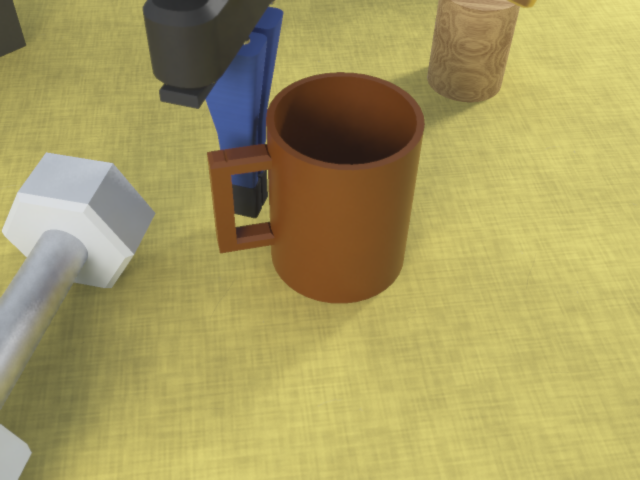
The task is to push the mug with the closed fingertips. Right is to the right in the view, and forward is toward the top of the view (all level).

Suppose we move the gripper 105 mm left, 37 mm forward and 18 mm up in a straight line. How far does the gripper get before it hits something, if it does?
All the way
